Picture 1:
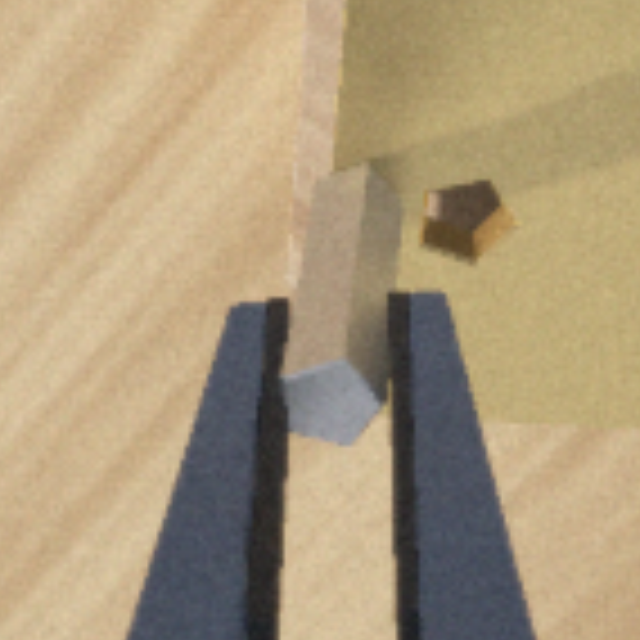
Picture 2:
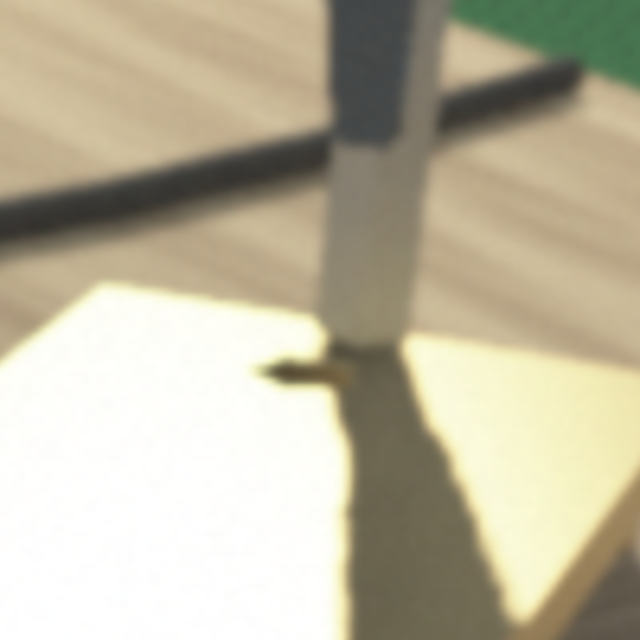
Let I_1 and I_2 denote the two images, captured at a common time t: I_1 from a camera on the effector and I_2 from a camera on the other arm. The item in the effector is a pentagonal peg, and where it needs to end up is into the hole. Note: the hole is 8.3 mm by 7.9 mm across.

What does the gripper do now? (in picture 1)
Swing the pentagonal peg's back end 3 degrees right and 3 degrees farther from the camera, pivoting on its tip. Roll it 8 degrees clockwise, as seen from its back end. Move the pentagonal peg 9 mm right and 3 mm farther from the camera. Then slide it straight in.
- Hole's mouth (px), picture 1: [466, 222]
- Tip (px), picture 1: [356, 202]
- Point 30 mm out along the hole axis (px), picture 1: [484, 434]
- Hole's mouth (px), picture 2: [304, 373]
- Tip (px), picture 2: [362, 334]
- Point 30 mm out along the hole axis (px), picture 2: [323, 3]
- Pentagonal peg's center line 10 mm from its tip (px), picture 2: [377, 215]
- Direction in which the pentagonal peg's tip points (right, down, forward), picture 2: [-0.14, 0.95, 0.28]
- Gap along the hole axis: 0 mm
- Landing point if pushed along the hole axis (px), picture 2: [362, 339]
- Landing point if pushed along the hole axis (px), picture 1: [356, 199]
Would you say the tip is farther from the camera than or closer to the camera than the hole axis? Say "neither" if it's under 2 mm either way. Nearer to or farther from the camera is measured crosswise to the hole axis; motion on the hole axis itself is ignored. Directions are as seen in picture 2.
Farther
